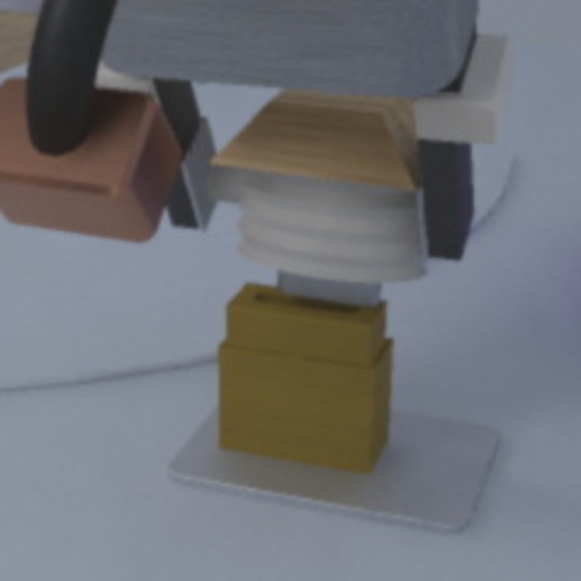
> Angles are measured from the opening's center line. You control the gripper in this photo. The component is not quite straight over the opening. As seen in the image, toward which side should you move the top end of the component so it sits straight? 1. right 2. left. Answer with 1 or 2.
2
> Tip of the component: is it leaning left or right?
Left.
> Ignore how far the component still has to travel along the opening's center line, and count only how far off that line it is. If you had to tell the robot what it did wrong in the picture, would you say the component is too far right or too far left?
I'd say it's too far right.
